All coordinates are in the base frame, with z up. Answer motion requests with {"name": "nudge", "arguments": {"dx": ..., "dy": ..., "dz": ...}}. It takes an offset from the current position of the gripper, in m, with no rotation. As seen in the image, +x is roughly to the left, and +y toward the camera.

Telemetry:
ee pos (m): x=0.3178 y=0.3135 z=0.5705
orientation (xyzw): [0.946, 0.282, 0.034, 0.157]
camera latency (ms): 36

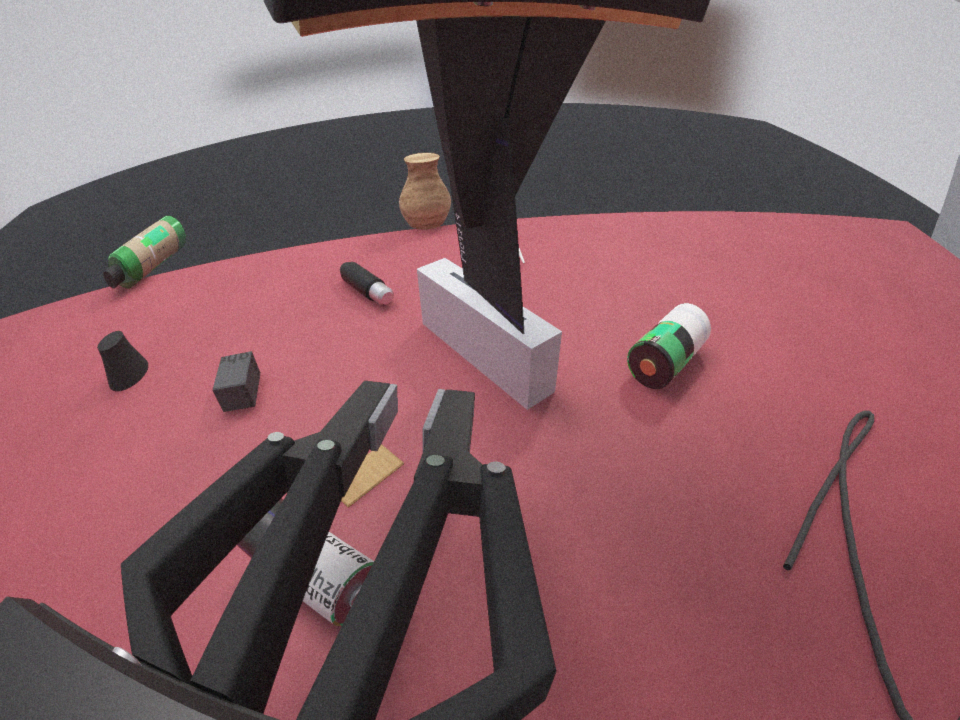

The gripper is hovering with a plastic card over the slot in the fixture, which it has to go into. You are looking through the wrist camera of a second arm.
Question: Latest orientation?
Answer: [0.946, 0.282, 0.034, 0.157]
